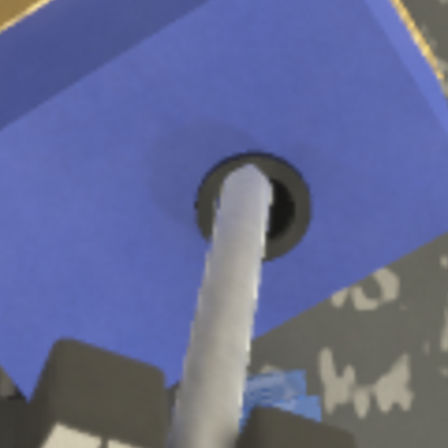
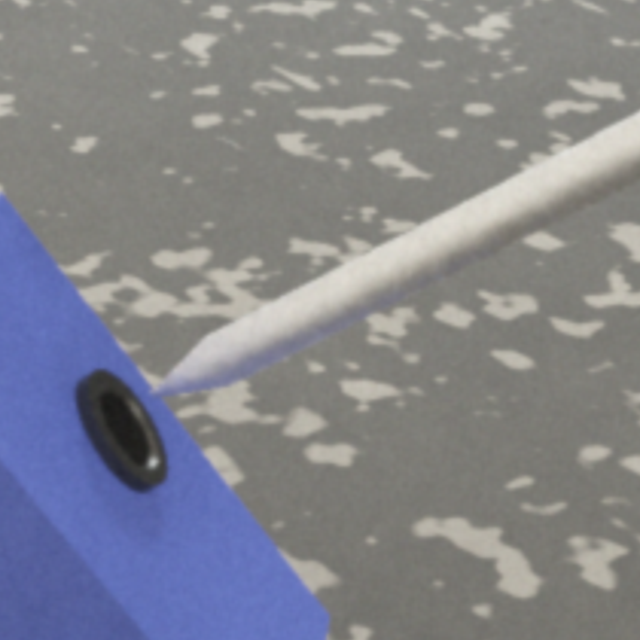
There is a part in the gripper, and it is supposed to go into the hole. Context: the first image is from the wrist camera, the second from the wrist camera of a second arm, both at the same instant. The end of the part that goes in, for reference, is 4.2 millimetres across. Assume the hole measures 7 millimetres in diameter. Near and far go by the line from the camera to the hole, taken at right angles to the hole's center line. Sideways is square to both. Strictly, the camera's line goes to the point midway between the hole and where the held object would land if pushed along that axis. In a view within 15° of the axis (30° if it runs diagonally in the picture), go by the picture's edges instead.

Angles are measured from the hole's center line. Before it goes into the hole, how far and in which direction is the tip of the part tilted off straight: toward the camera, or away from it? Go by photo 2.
4.0° away from the camera
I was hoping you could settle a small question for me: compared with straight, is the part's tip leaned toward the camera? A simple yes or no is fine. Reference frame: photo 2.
No
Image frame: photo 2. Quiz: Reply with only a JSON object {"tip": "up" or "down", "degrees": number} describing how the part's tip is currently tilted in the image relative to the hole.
{"tip": "up", "degrees": 4.9}
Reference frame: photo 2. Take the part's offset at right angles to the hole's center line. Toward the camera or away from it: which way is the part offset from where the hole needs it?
Toward
